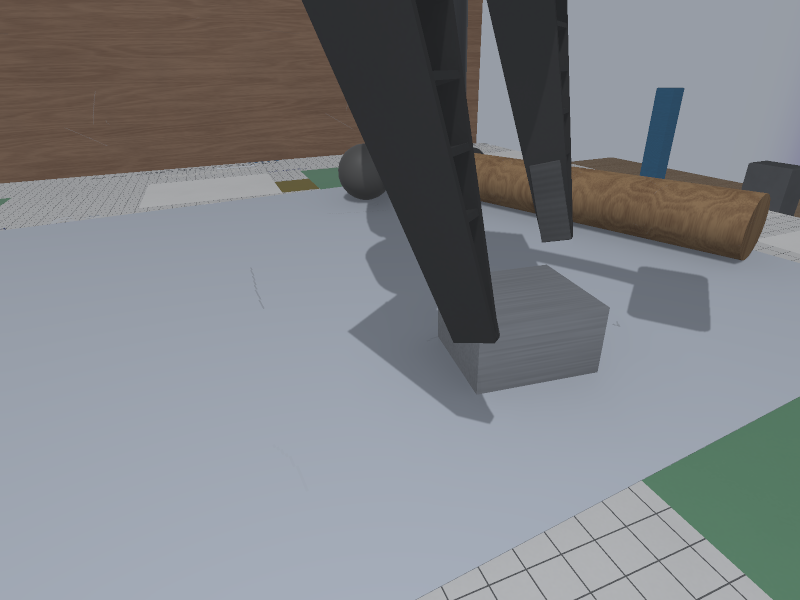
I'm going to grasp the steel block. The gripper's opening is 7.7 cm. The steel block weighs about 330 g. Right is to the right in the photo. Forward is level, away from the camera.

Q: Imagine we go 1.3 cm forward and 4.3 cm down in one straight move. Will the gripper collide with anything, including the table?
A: Yes.
